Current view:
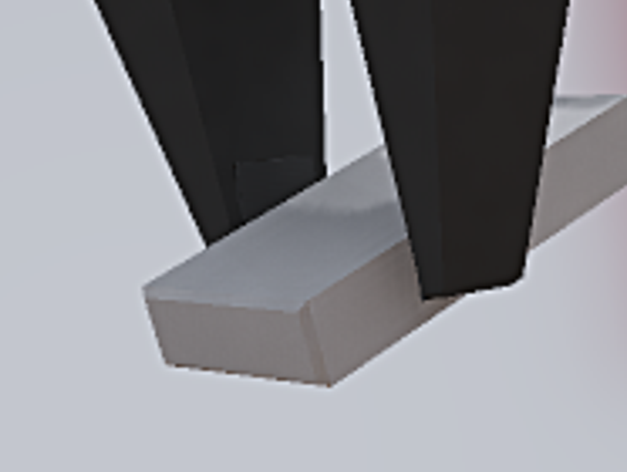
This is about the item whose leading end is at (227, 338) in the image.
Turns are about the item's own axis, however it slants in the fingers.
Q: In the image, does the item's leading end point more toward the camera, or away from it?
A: toward

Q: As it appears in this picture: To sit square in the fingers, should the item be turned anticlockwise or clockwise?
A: anticlockwise

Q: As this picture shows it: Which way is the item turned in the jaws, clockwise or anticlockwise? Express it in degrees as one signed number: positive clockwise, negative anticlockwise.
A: +9
